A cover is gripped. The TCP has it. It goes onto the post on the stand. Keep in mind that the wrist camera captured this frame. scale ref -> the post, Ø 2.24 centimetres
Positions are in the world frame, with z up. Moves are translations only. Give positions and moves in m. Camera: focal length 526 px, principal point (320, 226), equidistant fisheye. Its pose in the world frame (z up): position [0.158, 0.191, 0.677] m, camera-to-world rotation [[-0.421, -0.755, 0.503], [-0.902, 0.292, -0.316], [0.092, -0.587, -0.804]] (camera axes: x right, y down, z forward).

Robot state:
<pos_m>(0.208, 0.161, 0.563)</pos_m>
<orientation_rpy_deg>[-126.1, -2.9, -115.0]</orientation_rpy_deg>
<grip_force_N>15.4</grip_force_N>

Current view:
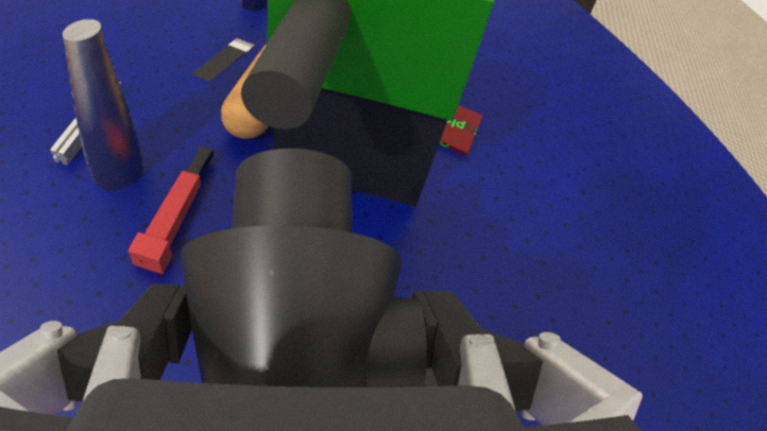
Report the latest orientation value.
[-126.1, -2.9, -115.0]

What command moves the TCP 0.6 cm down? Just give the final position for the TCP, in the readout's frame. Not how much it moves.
(0.208, 0.161, 0.557)
